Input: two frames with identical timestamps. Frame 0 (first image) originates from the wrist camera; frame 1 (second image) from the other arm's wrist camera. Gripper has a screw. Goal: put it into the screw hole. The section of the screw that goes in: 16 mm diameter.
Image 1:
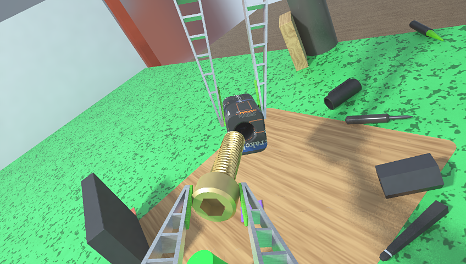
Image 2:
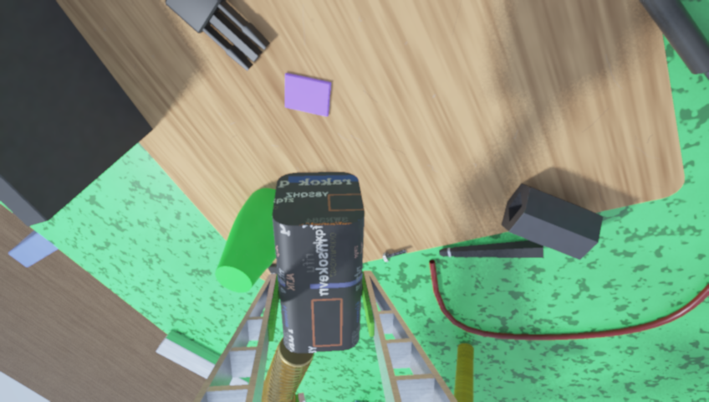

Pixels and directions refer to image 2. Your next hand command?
Swing the screw's rear end 16° to the right and 10° toward the viewer, pivoting on its tip. Shift the screw 9.1 mm to the right and 1.0 mm away from the viewer. Then guide it straight in.
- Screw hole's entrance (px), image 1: (245, 132)
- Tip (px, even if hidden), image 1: (234, 139)
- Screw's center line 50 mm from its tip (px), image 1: (218, 187)
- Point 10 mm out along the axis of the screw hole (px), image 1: (246, 137)
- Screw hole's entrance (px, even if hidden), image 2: (318, 321)
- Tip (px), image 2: (296, 348)
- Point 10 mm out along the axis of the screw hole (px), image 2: (318, 338)
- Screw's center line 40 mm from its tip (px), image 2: (276, 393)
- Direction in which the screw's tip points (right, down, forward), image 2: [0.31, -0.74, -0.60]
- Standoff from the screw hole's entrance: 13.3 mm
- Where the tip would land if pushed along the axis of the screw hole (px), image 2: (295, 325)
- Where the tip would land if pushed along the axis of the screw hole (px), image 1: (233, 133)
